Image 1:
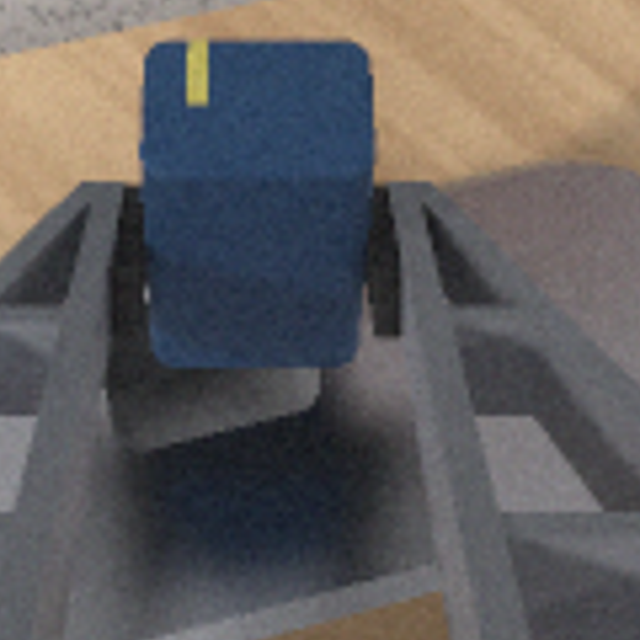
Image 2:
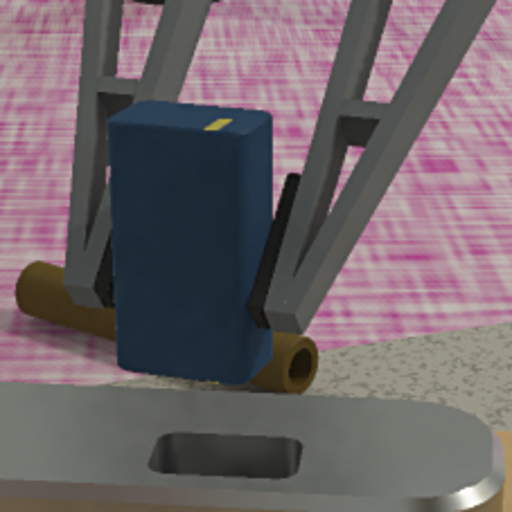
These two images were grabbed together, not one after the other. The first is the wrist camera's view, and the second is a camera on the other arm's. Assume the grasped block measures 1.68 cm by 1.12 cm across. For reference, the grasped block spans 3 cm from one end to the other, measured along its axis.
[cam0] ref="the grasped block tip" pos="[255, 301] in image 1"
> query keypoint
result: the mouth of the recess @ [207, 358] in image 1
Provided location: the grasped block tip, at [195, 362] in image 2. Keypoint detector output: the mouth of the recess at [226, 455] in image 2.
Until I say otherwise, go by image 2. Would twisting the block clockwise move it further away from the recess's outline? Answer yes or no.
Yes
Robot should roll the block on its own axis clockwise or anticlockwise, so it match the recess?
anticlockwise
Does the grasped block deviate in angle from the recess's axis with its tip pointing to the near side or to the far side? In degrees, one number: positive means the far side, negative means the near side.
0
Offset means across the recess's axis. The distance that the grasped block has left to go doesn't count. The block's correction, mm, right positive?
3.6 mm
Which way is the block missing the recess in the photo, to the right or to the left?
It's missing it to the left.
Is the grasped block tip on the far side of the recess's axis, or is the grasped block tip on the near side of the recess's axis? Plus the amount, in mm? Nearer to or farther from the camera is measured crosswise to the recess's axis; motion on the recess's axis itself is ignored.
Far side, 1.9 mm
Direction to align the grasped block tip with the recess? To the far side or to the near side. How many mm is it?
Near side, 1.9 mm
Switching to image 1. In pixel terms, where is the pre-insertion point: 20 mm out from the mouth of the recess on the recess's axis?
[203, 243]
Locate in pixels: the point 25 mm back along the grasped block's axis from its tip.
[257, 138]
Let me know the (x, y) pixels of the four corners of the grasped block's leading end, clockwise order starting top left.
[155, 236], [354, 236], [360, 369], [150, 369]
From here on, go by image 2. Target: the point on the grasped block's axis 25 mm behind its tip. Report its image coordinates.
[191, 156]
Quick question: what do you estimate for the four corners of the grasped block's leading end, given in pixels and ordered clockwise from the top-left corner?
[111, 370], [148, 338], [277, 355], [244, 388]
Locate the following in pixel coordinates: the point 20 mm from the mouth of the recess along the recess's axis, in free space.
[225, 298]
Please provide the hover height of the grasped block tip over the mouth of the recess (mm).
11.2 mm
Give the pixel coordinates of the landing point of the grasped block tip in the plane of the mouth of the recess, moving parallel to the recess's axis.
[196, 448]
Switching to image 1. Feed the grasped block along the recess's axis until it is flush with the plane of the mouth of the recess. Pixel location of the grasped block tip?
[255, 363]
